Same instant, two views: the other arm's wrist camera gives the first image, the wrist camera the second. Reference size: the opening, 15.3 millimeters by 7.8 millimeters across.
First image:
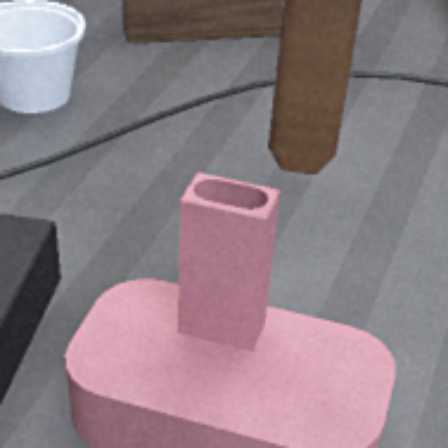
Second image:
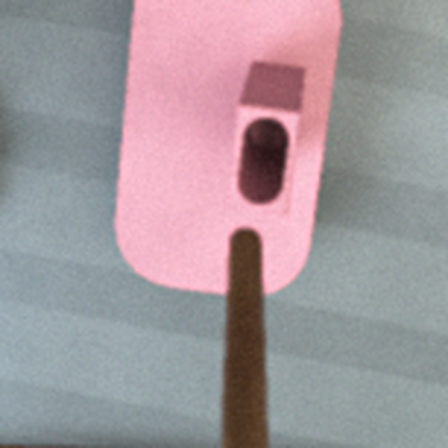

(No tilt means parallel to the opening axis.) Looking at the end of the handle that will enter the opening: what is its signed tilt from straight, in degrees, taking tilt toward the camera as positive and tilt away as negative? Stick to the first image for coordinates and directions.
4°
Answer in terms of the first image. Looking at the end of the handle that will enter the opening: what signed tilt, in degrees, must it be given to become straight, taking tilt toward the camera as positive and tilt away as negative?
-4°
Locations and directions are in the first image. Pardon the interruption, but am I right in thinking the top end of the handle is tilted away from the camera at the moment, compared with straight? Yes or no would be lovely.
Yes
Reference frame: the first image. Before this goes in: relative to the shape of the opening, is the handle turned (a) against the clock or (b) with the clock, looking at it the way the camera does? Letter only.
a
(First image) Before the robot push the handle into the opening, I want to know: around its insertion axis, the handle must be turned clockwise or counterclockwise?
Clockwise
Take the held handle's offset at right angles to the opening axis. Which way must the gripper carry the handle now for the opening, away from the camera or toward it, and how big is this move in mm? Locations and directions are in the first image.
Away from the camera, 3.4 mm.
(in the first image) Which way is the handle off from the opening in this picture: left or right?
right
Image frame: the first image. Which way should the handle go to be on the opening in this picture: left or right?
left
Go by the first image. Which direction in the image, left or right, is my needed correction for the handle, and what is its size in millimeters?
Left, 12.7 mm
